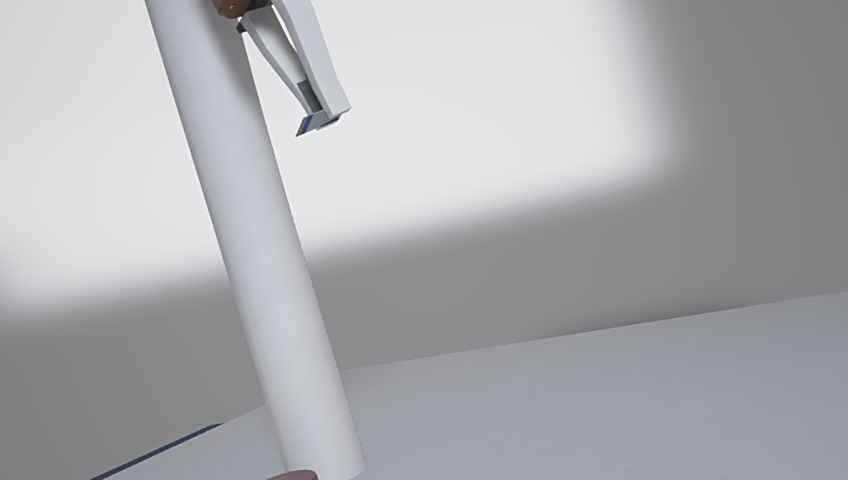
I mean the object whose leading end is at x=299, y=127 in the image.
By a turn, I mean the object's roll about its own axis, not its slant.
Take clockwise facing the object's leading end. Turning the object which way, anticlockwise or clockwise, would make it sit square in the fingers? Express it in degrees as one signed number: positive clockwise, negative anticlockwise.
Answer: 19.0
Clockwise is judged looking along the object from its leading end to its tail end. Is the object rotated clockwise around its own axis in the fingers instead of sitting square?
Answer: No
